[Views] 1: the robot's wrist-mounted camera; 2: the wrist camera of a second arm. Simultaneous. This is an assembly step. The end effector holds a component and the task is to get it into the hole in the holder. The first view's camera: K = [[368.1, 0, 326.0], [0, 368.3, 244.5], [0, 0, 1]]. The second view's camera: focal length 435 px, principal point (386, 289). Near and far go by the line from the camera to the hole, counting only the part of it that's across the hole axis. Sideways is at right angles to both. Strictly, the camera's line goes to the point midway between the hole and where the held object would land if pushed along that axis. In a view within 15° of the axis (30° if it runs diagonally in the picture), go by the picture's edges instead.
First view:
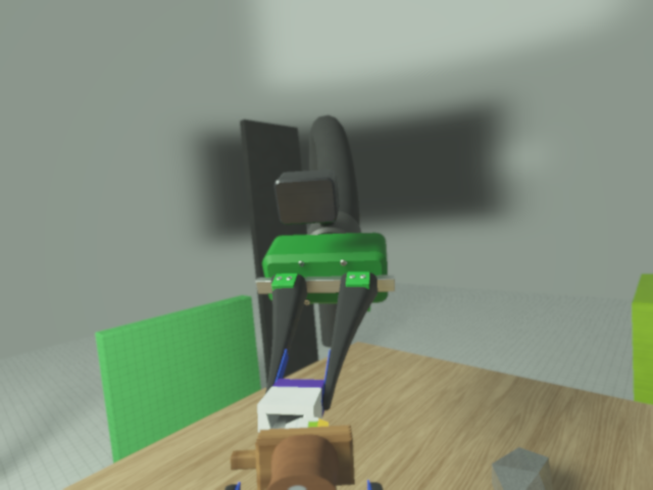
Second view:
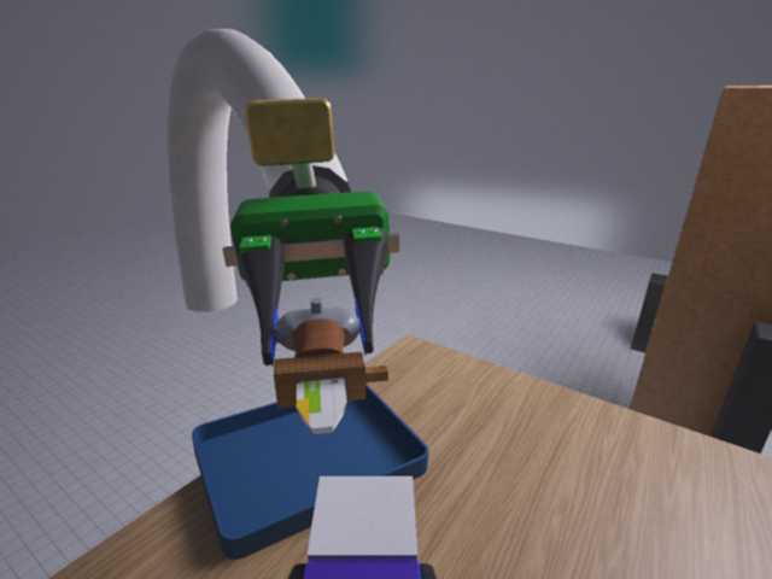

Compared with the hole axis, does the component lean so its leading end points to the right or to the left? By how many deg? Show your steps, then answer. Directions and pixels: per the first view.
Leading end at (308, 421)
30 mm back along its center line: (305, 462)
If it were straight, that would be at (290, 461)
The difference has a component of 13.4 px to the right
At about 3.04 px/mm, that's 13.4 / 3.04 = 4.4 mm
Its tail end leans asin(4.4 / 30) = 8° that way, so its leading end points to the left
=> left, 8°

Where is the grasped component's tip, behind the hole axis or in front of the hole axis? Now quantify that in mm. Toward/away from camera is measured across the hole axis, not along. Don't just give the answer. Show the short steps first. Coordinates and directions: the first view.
The first view: leading end at (308, 421), hole at (285, 422)
The second view: leading end at (323, 430), hole at (366, 494)
Let g be the gap along the axis, d the offset away from the first view's camera, and s the offset to the right in the first view
s ≈ 8.6 mm
In the first view it looks -5.2 mm out along the axis: 0.48 g + 0.88 d - 0.04 s = -5.2
In the second view it looks 18.3 mm out along the axis: 0.79 g - 0.52 d - 0.31 s = 18.3
Solving: g = 16.9 mm, d = -14.7 mm
=> in front, 14.7 mm
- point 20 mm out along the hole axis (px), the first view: (273, 444)
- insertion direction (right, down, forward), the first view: [0.15, 0.01, 0.99]
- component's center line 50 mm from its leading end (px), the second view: (319, 344)
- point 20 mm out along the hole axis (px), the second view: (369, 442)
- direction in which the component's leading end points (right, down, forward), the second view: [0.16, 0.45, -0.88]
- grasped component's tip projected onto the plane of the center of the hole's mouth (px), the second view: (315, 473)
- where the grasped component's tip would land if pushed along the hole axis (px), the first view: (315, 404)

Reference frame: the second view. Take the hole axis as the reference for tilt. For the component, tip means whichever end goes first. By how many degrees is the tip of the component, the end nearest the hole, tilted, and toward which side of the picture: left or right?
9° to the right

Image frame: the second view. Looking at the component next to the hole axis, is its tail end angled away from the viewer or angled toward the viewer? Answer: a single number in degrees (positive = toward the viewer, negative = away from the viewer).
-2

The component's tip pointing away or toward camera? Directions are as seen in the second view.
toward
